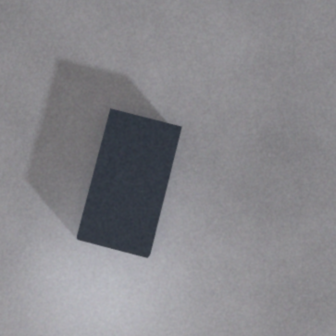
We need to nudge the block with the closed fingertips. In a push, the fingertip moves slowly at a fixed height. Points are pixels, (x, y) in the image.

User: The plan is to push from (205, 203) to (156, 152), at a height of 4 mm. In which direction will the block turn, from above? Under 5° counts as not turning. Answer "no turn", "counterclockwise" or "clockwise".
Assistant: counterclockwise
